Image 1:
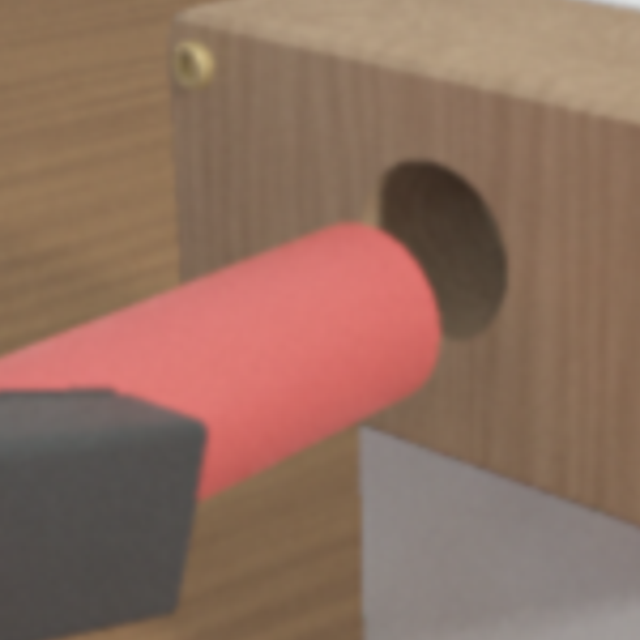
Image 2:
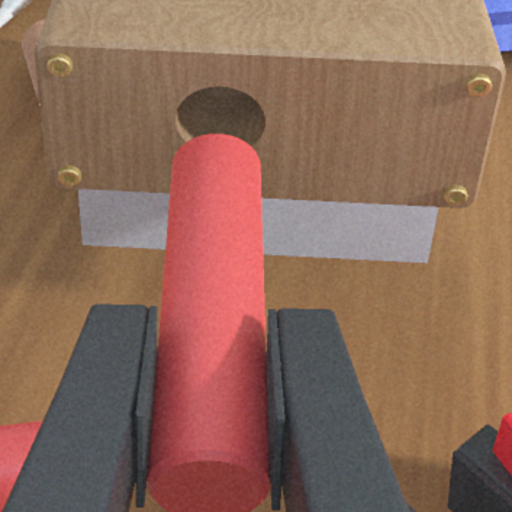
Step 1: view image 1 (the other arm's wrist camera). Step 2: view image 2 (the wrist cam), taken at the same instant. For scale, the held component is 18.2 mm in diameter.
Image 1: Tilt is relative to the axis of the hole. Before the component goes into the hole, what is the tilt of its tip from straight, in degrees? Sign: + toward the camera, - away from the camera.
-2°
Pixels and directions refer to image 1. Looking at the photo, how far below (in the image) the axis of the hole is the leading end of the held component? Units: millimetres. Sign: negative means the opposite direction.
+2.9
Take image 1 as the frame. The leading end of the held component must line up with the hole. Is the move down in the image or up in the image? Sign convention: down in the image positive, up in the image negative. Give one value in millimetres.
-2.9
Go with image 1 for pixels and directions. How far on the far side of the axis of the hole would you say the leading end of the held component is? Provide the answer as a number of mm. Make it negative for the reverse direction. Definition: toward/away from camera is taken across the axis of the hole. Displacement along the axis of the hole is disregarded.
+2.1
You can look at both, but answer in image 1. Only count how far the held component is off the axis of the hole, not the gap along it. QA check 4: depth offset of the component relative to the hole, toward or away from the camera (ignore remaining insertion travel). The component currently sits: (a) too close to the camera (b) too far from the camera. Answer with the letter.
b
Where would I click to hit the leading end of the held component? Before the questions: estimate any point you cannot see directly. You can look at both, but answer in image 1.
[372, 310]
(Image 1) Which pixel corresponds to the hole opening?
[433, 251]
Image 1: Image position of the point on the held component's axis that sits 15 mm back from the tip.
[269, 356]
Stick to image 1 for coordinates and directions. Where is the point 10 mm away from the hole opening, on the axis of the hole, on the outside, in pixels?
[366, 279]
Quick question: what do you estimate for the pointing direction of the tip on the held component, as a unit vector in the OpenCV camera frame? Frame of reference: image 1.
[0.61, -0.29, 0.73]
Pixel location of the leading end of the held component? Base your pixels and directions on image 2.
[216, 163]
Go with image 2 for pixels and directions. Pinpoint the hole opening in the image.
[220, 121]
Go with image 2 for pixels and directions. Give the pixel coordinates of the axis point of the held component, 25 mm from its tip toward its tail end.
[214, 258]
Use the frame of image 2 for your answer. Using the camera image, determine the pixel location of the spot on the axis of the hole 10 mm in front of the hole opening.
[217, 154]
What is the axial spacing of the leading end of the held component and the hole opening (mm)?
9.0
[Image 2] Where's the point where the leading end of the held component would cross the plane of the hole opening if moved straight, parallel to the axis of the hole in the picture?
[218, 134]
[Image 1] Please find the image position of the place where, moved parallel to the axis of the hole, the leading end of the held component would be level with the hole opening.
[430, 284]
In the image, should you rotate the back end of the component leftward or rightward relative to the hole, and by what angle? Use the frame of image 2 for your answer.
Leftward, 2°
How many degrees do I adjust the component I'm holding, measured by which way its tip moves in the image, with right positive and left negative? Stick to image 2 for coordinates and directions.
2°
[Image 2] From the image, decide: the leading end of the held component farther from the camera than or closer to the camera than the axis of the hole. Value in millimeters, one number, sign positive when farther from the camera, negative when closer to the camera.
+3.6
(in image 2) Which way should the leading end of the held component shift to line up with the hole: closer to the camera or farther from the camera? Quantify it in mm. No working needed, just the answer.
3.6 mm closer
